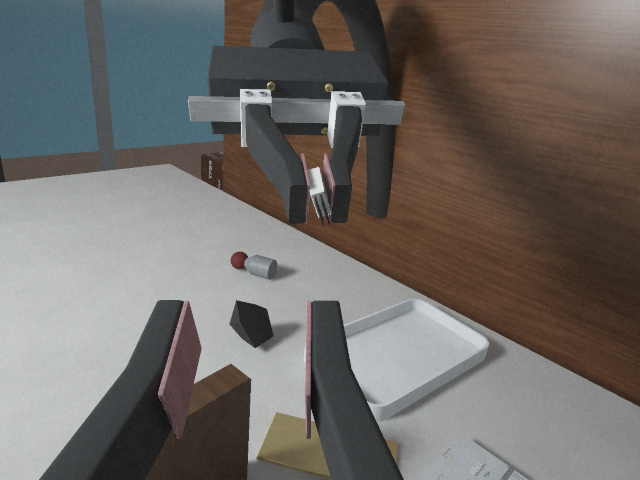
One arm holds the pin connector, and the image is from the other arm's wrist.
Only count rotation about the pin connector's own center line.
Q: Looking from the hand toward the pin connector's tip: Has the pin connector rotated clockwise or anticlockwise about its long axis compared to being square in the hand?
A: Clockwise
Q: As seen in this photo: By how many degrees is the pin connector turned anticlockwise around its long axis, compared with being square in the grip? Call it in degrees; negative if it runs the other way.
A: 19
